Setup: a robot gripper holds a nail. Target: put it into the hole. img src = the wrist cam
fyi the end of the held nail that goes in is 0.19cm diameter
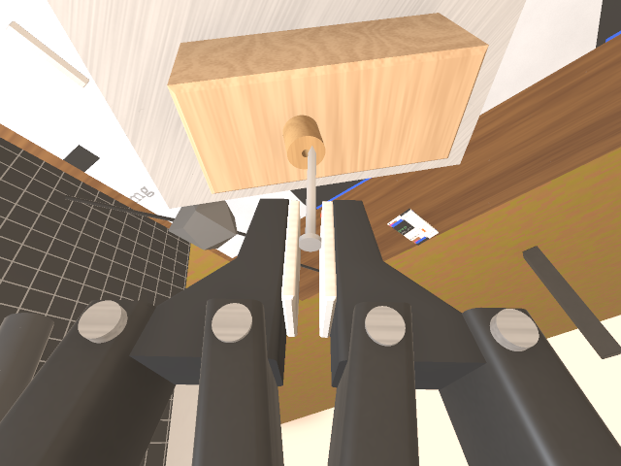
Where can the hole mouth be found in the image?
[306, 153]
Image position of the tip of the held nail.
[312, 146]
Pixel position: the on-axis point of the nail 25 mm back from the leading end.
[310, 232]
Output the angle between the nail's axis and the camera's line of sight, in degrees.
36 degrees
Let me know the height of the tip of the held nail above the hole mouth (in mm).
1.6 mm
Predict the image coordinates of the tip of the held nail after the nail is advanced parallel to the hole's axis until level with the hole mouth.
[311, 142]
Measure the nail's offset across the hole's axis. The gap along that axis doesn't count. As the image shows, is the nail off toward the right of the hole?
Yes
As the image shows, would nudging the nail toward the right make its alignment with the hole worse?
Yes
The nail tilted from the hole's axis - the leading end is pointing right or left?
Right
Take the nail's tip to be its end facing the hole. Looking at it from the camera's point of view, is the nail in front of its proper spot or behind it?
front
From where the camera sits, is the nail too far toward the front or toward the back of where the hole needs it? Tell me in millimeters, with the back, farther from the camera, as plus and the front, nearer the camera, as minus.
-2.6 mm
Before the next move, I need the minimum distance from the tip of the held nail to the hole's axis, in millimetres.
3.1 mm
